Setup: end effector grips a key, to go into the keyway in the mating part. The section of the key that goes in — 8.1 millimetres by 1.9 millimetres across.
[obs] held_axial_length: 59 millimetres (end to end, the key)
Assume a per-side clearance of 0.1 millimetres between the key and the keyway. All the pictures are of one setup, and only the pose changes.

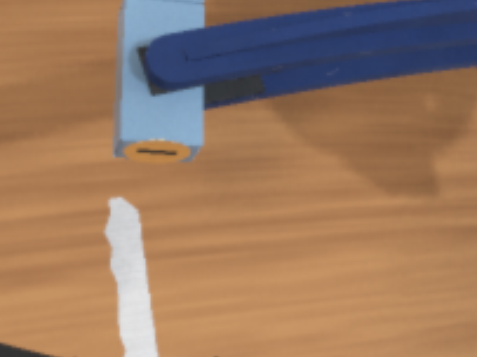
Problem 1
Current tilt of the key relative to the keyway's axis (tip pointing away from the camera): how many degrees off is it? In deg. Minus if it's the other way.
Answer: -7

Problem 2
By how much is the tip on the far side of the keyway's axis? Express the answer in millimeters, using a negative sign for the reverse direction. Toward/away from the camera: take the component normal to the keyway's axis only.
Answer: -7.6

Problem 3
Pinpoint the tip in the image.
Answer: [115, 198]

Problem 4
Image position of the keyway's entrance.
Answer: [157, 151]

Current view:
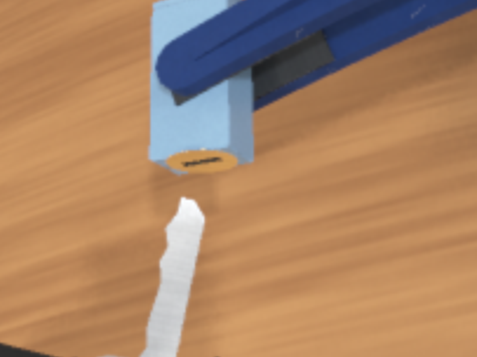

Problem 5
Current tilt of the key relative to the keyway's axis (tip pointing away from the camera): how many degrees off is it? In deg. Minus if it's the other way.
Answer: -7

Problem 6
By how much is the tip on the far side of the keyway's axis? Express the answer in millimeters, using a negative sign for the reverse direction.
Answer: 1.2

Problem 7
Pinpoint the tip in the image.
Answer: [187, 200]

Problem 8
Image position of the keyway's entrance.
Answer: [201, 161]

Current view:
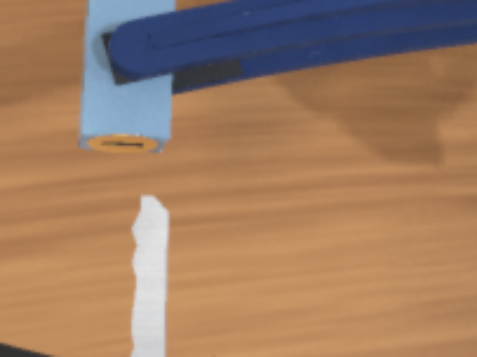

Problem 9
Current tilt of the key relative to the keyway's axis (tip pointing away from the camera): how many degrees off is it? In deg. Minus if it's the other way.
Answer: 0

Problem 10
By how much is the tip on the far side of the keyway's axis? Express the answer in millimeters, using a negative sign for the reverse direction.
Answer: 0.4

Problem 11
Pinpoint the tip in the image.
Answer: [148, 197]

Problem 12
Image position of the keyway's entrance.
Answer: [122, 143]

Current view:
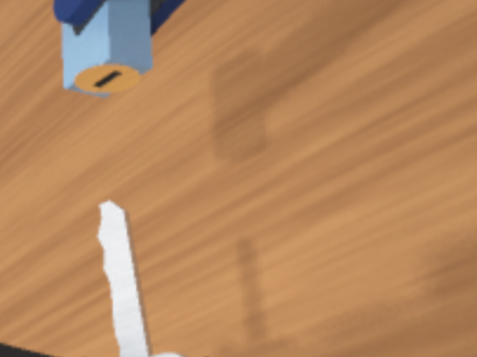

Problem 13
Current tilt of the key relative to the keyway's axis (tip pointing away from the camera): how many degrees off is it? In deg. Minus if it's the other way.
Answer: 1

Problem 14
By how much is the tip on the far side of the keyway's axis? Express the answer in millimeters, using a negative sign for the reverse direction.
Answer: 0.6

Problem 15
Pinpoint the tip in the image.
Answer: [107, 203]

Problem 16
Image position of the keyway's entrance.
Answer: [107, 79]

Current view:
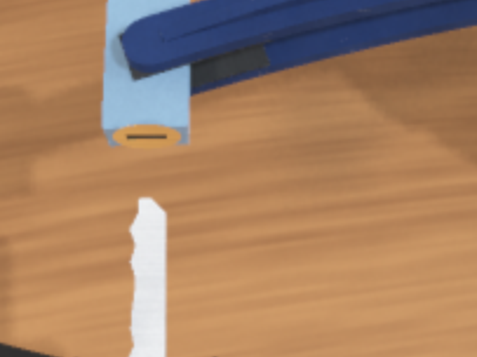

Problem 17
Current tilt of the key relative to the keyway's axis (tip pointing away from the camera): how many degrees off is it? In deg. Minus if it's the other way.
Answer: 0

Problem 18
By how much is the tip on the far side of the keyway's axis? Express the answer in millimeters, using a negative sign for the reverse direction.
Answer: 0.0

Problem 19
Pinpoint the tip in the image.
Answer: [145, 199]

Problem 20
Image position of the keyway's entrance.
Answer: [146, 136]

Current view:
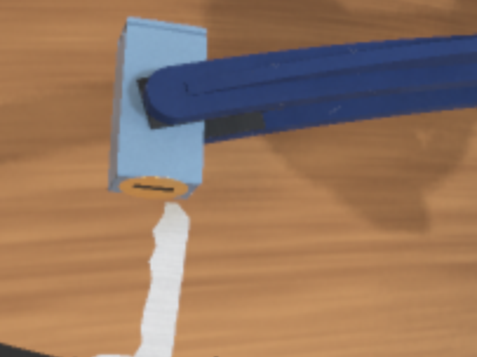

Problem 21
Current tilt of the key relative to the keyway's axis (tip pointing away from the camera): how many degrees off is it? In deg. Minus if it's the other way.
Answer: 4

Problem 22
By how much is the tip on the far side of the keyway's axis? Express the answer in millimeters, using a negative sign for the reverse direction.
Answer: 3.5

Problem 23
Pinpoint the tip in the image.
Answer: [171, 204]

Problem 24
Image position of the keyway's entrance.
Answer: [153, 187]

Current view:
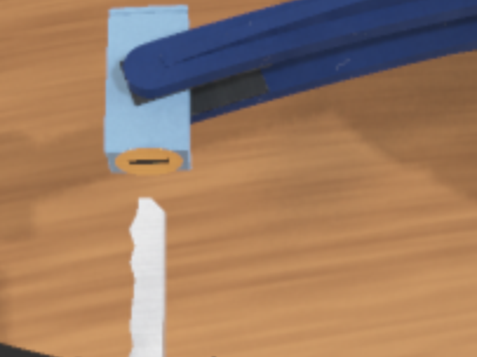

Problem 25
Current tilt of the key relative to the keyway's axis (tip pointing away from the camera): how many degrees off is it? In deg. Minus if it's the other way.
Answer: -5

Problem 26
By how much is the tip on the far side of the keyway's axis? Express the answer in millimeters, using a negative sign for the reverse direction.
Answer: -1.6

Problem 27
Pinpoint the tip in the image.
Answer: [145, 199]

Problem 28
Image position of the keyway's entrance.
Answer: [148, 161]

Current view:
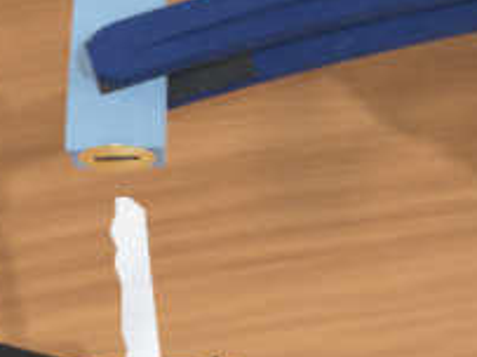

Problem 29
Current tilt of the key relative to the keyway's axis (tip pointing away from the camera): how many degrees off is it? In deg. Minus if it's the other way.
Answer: -7

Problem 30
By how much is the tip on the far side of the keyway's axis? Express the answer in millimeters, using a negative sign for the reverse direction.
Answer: 12.4

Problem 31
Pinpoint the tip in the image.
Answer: [122, 198]

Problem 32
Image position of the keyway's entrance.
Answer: [116, 158]
